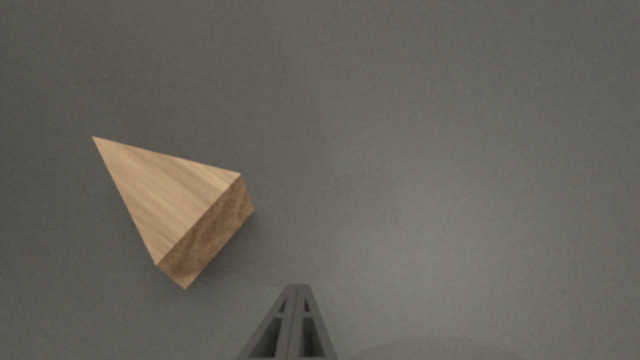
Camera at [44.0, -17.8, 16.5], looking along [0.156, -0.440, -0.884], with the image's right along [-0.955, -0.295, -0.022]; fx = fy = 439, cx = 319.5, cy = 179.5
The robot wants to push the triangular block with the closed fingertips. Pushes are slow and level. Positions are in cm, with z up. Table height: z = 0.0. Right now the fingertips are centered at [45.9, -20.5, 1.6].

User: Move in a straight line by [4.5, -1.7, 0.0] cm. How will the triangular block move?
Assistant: It slides along with almost no turn.

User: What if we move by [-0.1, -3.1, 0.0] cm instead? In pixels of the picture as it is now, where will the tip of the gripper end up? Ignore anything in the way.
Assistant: [328, 222]

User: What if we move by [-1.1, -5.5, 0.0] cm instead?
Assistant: [371, 174]

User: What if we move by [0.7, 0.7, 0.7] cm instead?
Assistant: [270, 315]
